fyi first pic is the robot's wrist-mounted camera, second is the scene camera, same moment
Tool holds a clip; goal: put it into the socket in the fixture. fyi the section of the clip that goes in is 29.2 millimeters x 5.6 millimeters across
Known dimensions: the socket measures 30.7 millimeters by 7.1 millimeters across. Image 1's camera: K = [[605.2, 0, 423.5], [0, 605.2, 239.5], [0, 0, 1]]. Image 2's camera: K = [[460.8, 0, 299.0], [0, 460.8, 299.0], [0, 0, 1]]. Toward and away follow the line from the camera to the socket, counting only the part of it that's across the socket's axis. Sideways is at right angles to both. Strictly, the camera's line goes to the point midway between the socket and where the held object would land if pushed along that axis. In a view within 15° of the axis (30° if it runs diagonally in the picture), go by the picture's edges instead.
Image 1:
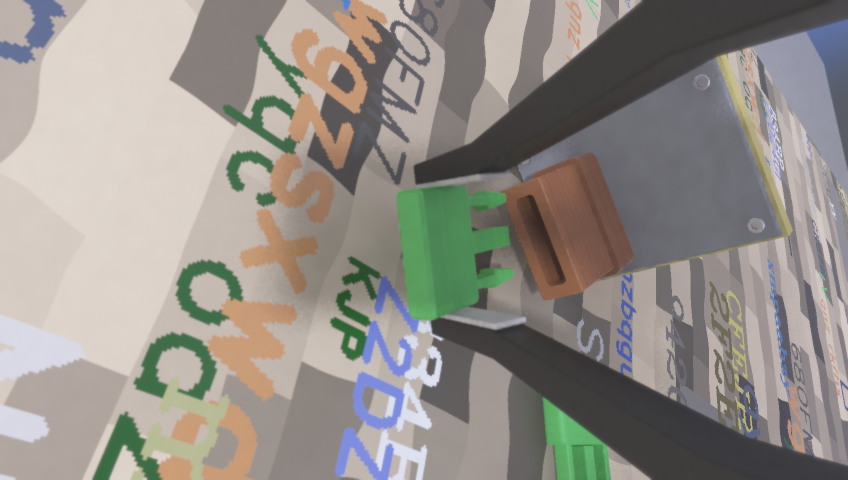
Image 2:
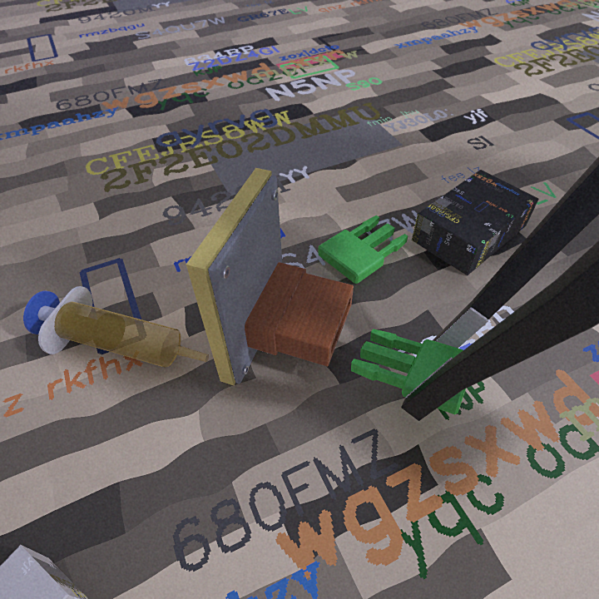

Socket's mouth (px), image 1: (540, 241)
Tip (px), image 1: (501, 235)
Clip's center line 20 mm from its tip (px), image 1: (469, 243)
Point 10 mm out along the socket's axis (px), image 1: (525, 249)
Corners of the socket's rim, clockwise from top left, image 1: (514, 200), (532, 193), (567, 282), (548, 287)
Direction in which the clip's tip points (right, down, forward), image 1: [0.57, -0.11, 0.82]
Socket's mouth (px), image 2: (341, 325)
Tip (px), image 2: (362, 349)
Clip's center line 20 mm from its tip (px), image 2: (404, 362)
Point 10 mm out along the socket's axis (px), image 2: (361, 330)
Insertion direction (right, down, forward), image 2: [-0.94, -0.26, 0.23]
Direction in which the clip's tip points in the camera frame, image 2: [-0.88, -0.26, 0.40]
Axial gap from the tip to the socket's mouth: 12 mm
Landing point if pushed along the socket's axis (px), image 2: (336, 341)
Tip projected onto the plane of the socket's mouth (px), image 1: (521, 226)
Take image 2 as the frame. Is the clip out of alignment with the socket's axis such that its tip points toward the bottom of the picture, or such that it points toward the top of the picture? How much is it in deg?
2° up
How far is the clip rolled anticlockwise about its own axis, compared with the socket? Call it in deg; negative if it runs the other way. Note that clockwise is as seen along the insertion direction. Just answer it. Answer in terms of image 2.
-13
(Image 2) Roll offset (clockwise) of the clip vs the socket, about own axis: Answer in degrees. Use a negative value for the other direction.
13
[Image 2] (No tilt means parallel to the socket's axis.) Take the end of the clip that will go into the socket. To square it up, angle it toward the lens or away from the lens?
Toward the lens
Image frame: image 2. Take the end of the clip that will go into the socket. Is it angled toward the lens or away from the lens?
Away from the lens
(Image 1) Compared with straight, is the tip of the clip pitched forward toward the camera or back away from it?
The tip is pitched back away from the camera.
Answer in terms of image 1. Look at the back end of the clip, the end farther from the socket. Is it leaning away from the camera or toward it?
Toward it
